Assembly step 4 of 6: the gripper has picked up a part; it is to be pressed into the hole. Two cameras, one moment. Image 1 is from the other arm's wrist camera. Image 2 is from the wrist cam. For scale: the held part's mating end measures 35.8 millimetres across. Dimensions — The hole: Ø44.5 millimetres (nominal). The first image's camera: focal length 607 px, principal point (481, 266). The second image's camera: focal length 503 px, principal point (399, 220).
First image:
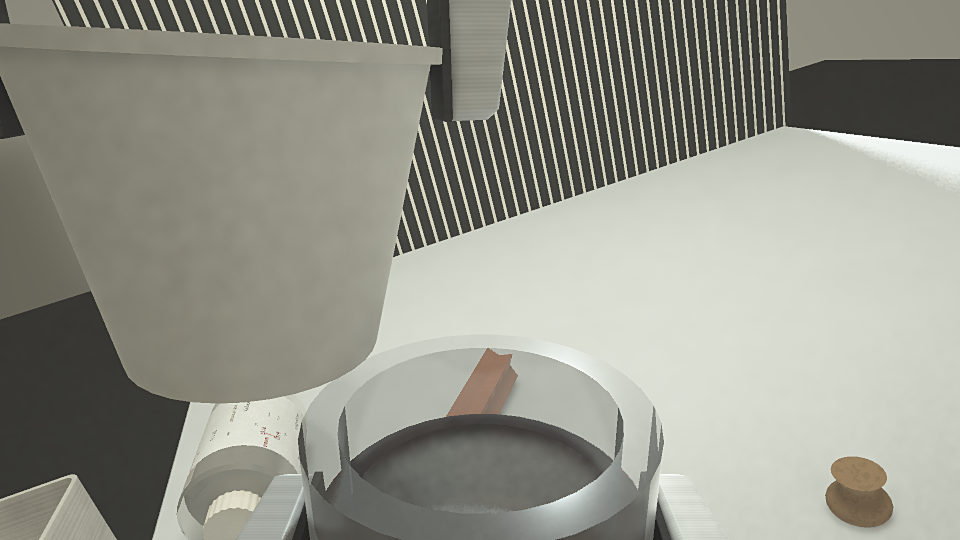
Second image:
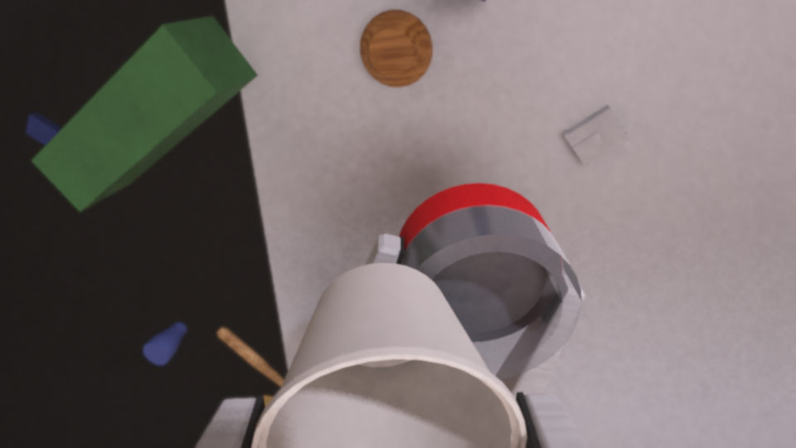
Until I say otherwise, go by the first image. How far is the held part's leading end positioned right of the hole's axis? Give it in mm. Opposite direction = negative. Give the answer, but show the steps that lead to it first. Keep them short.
Leading end at (258, 340), hole at (480, 412)
Gap along the axis ≈ 12.9 mm
Pushed straight in, it lands at (268, 412)
Its miss has a component of 211.6 px left
Scale that way ≈ 6.39 px/mm
Offset = 211.6 / 6.39 = 33.1 mm
Final answer: -33.1

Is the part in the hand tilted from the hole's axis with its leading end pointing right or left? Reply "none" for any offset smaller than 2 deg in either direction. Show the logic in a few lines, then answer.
Leading end at (258, 340)
30 mm back along its center line: (241, 141)
If it were straight, that would be at (228, 141)
The difference has a component of 12.7 px right
At about 7.76 px/mm, that's 12.7 / 7.76 = 1.6 mm
Its back end leans asin(1.6 / 30) = 3° that way, so its leading end points left
Final answer: left

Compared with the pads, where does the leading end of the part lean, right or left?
left

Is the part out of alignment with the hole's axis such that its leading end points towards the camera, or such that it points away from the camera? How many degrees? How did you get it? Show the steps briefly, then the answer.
If it were straight, the part would be seen about 65° from end-on
It's seen about 65° from end-on
Its back end leans 65 - 65 = 0°
Final answer: 0 deg

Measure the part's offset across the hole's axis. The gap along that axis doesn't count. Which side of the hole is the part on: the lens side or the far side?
the far side

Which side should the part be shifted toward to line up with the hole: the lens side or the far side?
the lens side
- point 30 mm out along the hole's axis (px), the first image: (479, 231)
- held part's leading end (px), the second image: (381, 318)
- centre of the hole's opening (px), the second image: (489, 314)
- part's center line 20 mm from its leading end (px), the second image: (385, 372)
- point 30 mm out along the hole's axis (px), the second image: (510, 389)
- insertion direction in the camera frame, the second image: [-0.02, -0.47, 0.88]
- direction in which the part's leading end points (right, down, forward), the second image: [-0.08, -0.47, 0.88]
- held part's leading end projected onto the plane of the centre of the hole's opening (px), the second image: (382, 290)
